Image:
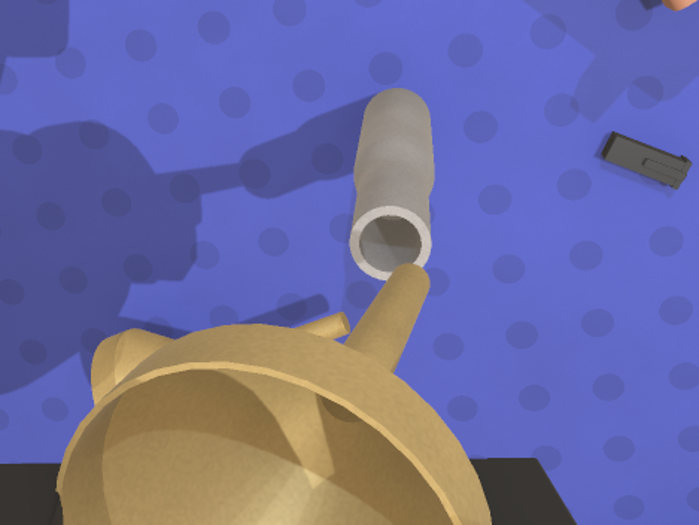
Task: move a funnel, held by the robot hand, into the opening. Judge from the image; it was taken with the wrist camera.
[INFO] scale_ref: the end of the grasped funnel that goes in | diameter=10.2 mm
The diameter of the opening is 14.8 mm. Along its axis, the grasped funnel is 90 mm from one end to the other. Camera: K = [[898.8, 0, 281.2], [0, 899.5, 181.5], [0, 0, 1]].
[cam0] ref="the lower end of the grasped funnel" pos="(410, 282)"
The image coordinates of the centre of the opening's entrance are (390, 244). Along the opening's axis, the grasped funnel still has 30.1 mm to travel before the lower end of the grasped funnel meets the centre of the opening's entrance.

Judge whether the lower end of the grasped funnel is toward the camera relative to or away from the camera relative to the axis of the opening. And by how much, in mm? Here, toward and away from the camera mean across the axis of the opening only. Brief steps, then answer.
Tip at (410, 282), opening at (390, 244)
Gap along the axis ≈ 30.1 mm
Pushed straight in, it lands at (410, 227)
Its miss has a component of 17.3 px toward the camera
Scale that way ≈ 3.9 px/mm
Offset = 17.3 / 3.9 = 4.4 mm
Answer: 4.4 mm toward

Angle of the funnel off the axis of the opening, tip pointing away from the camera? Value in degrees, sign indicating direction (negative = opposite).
3

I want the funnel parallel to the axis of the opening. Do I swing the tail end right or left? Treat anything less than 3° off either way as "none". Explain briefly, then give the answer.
Tip at (410, 282)
50 mm back along its center line: (345, 399)
If it were straight, that would be at (410, 422)
The difference has a component of 65.1 px left
At about 6.55 px/mm, that's 65.1 / 6.55 = 9.9 mm
Its tail end leans asin(9.9 / 50) = 11° that way, so its tip points right
Answer: right
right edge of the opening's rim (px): (421, 245)
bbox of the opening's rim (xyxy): [359, 215, 421, 272]
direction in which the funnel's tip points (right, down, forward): [0.33, -0.26, 0.91]
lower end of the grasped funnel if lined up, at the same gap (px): (387, 300)
